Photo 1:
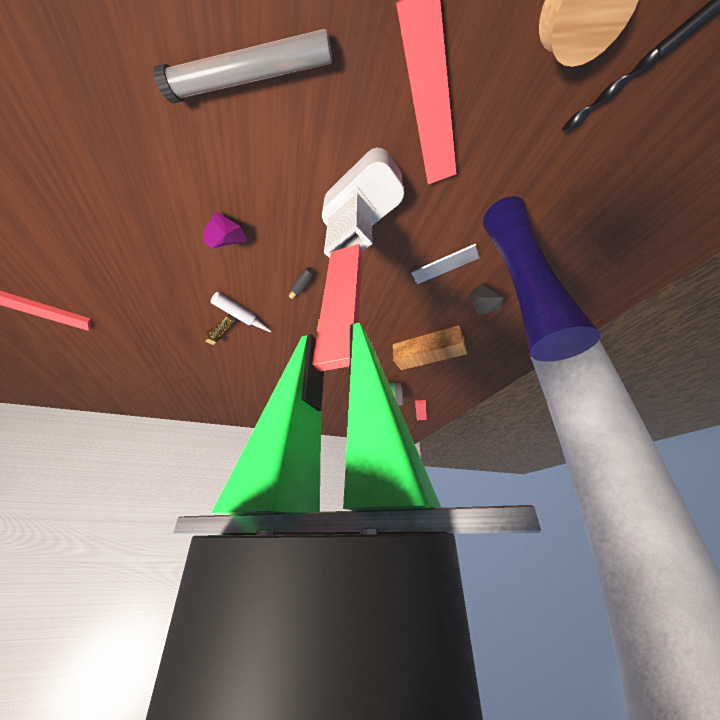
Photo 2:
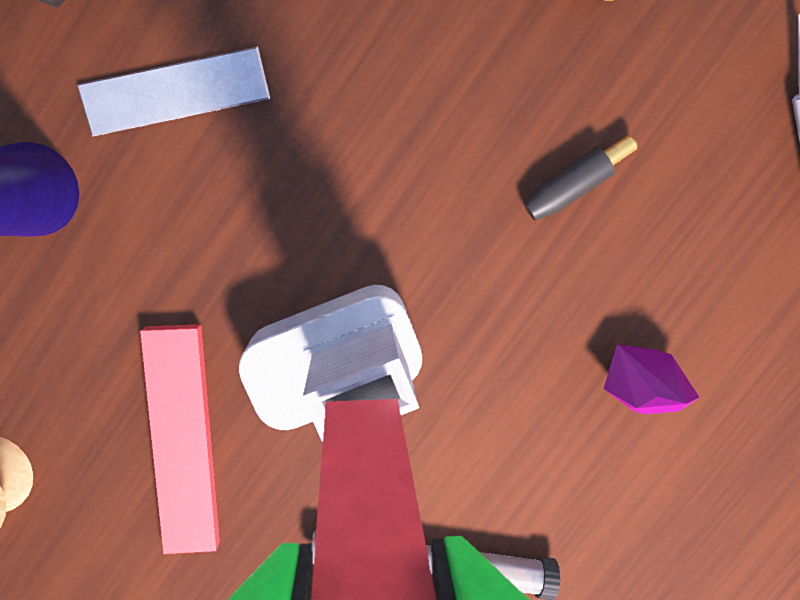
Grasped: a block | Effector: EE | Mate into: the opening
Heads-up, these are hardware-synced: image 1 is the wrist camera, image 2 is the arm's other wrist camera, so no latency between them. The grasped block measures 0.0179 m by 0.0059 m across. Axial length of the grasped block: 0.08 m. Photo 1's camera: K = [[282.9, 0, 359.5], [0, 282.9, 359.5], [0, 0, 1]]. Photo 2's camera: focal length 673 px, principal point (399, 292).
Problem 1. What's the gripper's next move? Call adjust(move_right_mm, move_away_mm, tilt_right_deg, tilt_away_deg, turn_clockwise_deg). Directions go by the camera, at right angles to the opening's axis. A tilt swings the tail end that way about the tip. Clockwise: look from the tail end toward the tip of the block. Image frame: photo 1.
adjust(0.4, 0.5, 2, 2, -21)
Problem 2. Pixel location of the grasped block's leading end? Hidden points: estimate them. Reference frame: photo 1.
(346, 252)
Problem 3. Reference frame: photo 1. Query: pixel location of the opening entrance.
(347, 248)
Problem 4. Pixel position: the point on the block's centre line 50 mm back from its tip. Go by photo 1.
(339, 314)
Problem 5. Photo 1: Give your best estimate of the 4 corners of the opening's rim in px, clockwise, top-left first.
(332, 253), (355, 234), (363, 242), (340, 260)
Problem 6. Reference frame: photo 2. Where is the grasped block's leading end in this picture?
(362, 410)
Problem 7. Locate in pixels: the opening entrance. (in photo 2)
(361, 402)
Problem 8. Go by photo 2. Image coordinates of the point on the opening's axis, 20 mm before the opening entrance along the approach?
(361, 433)
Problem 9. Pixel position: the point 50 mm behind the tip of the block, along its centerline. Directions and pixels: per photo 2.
(368, 527)
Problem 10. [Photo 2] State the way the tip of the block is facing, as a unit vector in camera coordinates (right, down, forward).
[-0.08, -0.24, 0.97]
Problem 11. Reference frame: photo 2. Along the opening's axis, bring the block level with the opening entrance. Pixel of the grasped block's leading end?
(361, 404)
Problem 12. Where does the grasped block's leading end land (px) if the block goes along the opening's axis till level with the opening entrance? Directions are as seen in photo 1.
(346, 247)
